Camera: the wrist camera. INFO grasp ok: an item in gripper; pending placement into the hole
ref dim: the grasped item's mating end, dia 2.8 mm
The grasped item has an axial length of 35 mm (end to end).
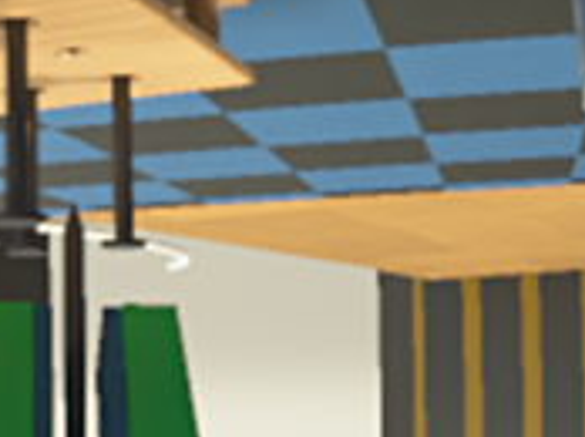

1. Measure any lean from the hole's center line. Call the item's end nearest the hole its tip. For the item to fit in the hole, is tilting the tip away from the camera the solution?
No
